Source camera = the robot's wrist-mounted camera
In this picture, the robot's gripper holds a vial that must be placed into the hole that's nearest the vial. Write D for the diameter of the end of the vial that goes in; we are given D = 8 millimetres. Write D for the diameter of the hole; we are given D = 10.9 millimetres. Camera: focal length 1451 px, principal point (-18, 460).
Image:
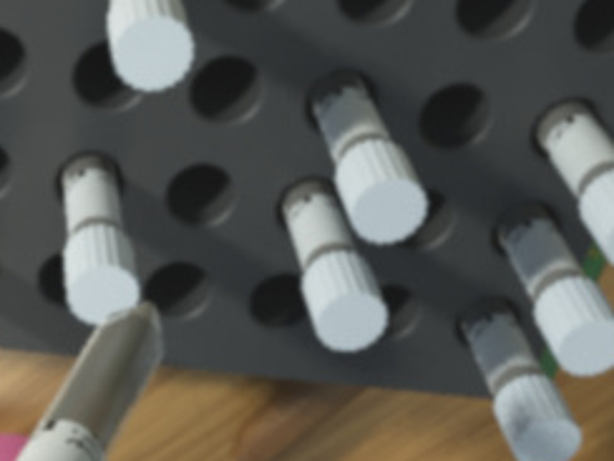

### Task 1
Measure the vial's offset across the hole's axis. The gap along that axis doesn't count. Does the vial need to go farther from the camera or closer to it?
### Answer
Closer to the camera, by 1.0 mm.
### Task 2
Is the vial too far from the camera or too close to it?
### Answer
Too far from the camera, by 1.0 mm.
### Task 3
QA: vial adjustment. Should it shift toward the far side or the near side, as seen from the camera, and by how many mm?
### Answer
Near side, 1.0 mm
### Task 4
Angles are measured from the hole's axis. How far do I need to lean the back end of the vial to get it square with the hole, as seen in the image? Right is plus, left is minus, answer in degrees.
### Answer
21°
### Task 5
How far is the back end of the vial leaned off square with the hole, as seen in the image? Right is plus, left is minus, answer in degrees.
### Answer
-21°
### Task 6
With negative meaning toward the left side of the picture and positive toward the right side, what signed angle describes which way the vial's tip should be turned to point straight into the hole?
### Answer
-21°
